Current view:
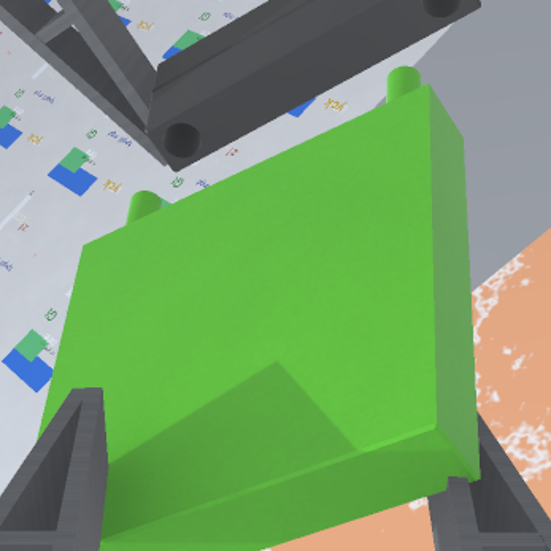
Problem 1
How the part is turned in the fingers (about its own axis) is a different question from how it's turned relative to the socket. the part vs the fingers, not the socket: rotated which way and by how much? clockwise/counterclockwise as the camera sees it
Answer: counterclockwise, 32°
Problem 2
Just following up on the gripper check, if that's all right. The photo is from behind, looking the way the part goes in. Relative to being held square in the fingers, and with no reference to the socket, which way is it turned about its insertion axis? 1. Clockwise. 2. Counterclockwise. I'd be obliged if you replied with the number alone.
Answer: 2
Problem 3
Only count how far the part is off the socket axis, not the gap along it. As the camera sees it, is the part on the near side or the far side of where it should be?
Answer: the far side
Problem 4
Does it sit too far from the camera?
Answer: Yes.
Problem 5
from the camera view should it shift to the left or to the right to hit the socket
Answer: to the right
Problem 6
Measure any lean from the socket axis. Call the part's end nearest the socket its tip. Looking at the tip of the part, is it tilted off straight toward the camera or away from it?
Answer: Toward
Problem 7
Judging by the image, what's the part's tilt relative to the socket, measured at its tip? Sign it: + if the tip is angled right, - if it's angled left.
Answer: 2°
